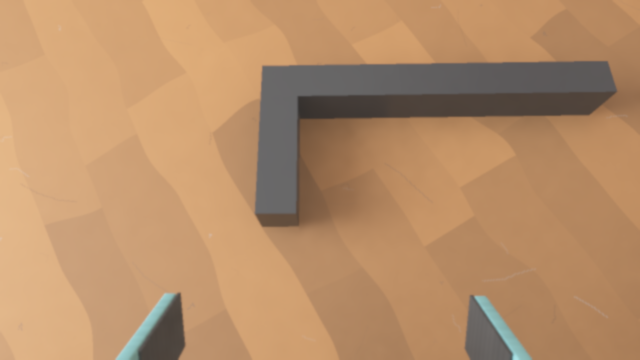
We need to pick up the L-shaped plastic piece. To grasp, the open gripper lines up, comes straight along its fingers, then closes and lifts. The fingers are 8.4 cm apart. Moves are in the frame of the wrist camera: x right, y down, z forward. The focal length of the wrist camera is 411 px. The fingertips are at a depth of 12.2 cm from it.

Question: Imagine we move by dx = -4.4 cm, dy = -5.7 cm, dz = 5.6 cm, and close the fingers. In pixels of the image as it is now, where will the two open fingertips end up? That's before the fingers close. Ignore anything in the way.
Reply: [125, 144] and [319, 145]

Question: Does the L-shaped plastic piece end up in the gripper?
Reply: Yes.
